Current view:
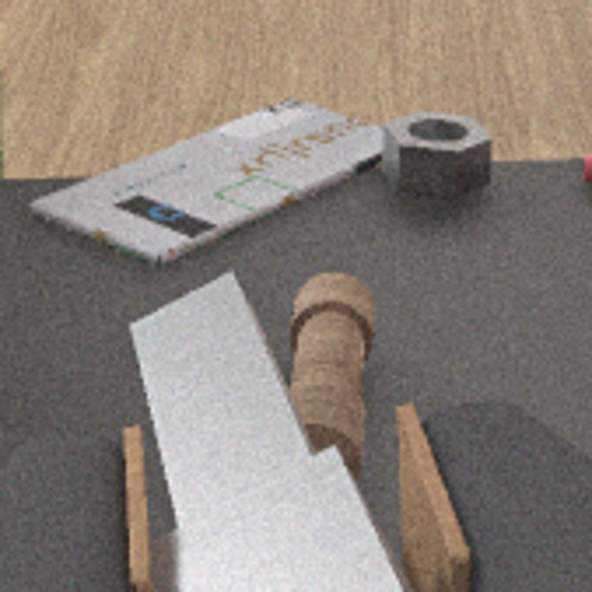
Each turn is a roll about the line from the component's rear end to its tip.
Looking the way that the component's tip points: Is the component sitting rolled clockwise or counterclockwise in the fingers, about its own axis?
counterclockwise

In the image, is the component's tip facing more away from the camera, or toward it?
away

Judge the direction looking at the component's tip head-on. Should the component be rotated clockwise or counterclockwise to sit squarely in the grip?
counterclockwise
